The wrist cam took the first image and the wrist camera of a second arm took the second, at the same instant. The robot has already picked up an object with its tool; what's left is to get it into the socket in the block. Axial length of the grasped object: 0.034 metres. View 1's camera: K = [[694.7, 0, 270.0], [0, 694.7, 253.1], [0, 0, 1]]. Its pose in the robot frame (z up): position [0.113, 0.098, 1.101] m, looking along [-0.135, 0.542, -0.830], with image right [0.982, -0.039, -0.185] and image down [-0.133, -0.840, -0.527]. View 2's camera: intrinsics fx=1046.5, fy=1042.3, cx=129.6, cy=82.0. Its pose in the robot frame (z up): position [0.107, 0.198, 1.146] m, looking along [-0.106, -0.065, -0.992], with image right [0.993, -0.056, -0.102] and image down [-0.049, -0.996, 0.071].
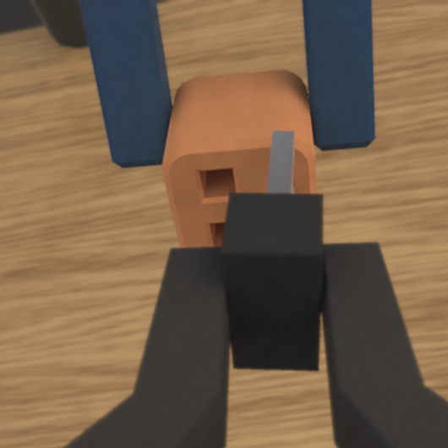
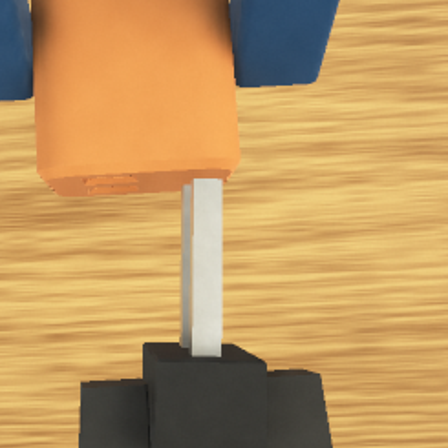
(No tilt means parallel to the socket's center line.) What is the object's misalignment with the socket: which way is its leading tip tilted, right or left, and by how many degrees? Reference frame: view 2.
Right, 4.3 degrees
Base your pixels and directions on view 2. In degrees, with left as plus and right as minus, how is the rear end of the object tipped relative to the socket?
+4.3°
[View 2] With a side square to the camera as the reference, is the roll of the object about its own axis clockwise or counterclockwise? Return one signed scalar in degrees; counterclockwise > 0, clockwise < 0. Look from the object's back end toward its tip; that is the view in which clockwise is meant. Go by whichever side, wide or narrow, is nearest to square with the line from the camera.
-6.7
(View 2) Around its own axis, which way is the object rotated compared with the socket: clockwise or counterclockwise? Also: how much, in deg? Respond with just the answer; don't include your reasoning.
Clockwise, 3.8°
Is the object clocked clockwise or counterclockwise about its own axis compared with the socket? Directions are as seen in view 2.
Clockwise
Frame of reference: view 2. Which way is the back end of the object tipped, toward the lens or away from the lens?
Away from the lens
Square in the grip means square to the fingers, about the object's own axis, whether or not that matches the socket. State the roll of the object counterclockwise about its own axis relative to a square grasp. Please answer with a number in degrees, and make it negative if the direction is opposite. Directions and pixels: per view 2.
0.1
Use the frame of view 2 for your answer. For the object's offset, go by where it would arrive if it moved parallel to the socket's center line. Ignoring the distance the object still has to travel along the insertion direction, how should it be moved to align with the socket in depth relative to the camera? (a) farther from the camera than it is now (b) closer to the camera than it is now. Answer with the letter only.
a
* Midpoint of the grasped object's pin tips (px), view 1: (284, 168)
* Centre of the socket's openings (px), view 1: (222, 212)
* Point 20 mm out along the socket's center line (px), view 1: (218, 287)
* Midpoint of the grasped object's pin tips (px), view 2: (200, 182)
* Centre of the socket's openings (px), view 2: (111, 185)
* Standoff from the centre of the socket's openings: 1.4 mm
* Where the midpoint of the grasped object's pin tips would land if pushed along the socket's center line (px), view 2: (200, 172)
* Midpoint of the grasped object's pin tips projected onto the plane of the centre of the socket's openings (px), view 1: (283, 164)
